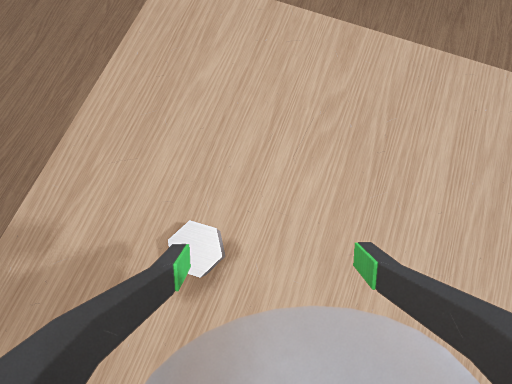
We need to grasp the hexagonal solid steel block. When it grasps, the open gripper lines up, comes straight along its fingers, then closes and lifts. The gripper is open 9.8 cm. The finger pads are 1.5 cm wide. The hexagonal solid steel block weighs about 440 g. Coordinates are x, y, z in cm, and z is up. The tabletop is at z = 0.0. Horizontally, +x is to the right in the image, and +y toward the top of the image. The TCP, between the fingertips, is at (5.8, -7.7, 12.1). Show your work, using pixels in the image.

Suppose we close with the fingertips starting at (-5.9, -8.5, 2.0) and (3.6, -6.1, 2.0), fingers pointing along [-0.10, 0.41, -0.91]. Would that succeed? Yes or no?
Open fingertips: (144, 264) and (243, 239)
Their height above the table: 2.0 cm
Way in: clear.
The fingers overlap it by 1.4 cm from their tips.
Width at the pads: 4.6 cm
Once gripped, the pads press on it head-on.
Weight: about 440 g
Center of mass: (198, 248)
The pads can hold that.
Answer: Yes
